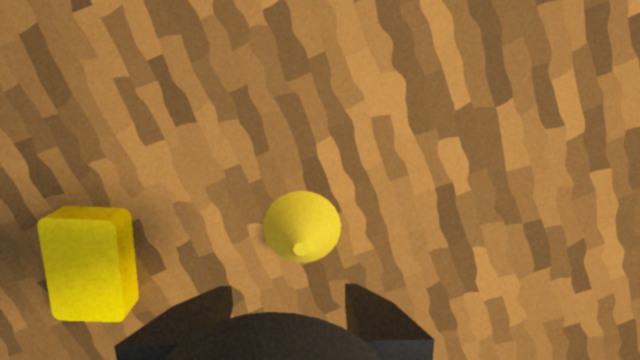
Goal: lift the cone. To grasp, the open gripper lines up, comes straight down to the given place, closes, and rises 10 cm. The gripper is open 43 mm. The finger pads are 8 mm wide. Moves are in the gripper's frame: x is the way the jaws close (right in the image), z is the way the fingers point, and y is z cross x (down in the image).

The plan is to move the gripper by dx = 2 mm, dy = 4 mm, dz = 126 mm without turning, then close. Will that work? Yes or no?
No
